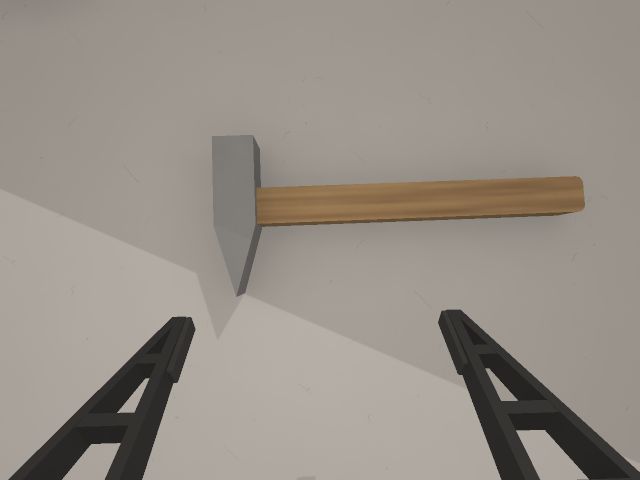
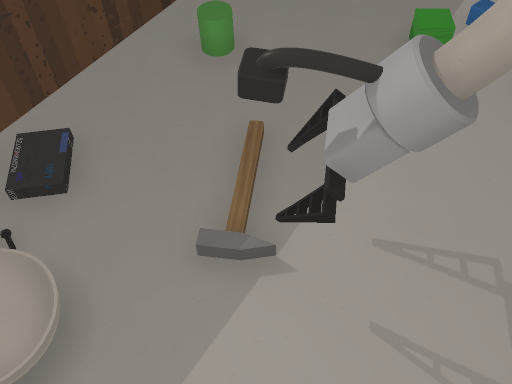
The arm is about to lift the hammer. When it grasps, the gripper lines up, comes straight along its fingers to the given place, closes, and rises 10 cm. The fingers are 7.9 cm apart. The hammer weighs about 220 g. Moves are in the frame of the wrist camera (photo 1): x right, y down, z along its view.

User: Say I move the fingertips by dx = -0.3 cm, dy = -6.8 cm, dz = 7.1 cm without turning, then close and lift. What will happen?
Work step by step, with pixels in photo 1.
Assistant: Open fingertips: (239, 161) and (387, 158)
Their height above the table: 0.5 cm
Way in: a finger hits the hammer at (229, 185).
Answer: A finger hits the hammer on the way in.

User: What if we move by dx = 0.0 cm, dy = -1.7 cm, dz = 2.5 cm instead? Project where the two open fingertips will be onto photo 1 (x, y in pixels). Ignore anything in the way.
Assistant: (217, 263) and (416, 259)

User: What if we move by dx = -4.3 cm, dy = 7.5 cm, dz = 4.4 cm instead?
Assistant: (134, 464) and (309, 459)

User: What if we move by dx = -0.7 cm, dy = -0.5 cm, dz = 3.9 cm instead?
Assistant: (211, 288) and (391, 284)

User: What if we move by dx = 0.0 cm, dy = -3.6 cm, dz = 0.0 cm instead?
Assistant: (194, 211) and (439, 206)

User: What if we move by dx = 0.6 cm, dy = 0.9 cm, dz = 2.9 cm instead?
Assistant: (236, 327) and (429, 322)

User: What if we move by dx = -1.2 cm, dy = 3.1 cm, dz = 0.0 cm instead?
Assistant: (155, 419) and (400, 411)

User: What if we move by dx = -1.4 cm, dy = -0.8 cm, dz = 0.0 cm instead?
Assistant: (150, 298) and (396, 292)
